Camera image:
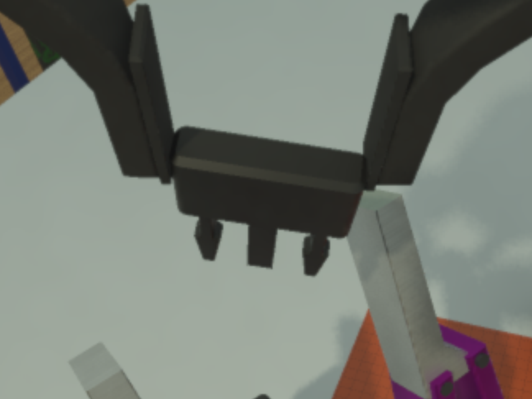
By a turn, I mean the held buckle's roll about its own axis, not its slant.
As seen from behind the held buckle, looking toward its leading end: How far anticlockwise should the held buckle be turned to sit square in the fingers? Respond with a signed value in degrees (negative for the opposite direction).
7
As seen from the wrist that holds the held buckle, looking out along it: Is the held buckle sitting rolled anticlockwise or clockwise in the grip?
Clockwise
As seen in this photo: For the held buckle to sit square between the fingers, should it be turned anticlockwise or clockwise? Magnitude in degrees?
Anticlockwise, 7°
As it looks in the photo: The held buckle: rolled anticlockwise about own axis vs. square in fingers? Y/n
No
